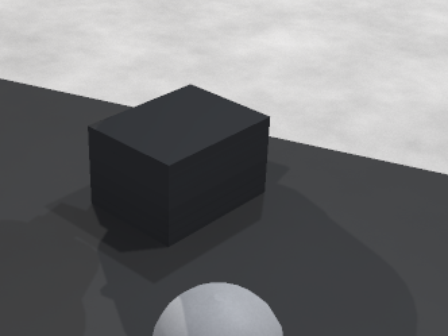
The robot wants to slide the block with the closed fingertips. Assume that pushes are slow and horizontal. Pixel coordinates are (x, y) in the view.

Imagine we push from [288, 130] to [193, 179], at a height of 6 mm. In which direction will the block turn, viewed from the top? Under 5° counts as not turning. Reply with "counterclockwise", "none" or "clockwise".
none
